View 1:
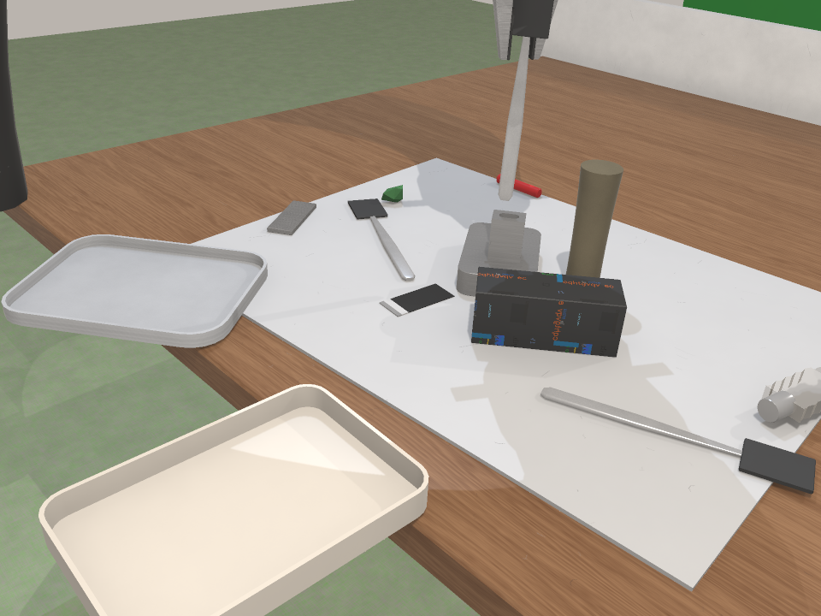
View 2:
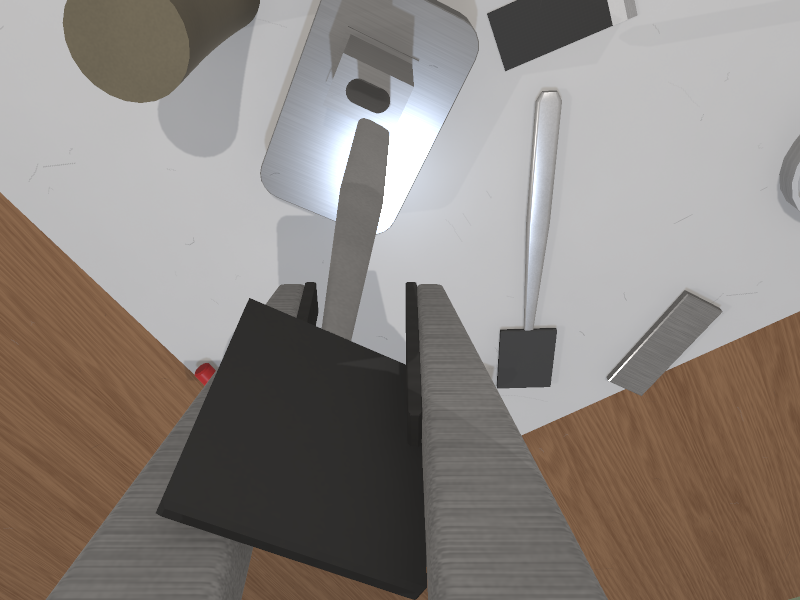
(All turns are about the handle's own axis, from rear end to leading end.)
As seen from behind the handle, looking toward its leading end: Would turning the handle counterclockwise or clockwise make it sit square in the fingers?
counterclockwise
